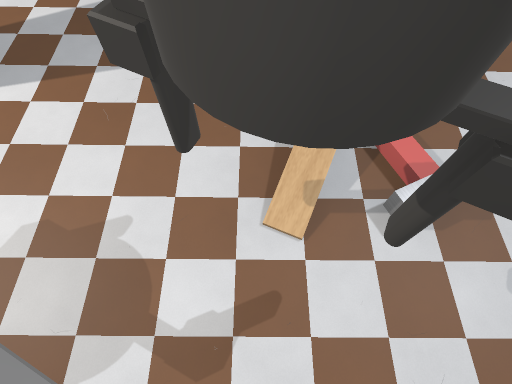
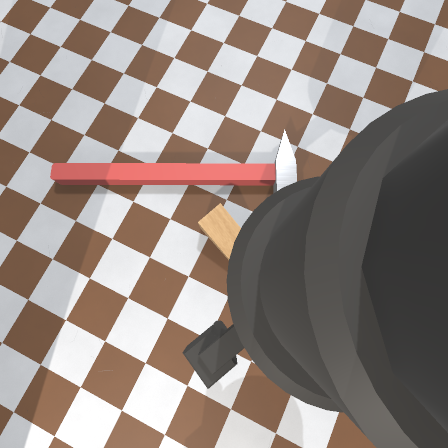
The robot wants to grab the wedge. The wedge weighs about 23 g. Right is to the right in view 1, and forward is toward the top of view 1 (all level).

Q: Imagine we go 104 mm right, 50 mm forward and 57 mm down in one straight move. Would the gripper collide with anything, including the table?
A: Yes
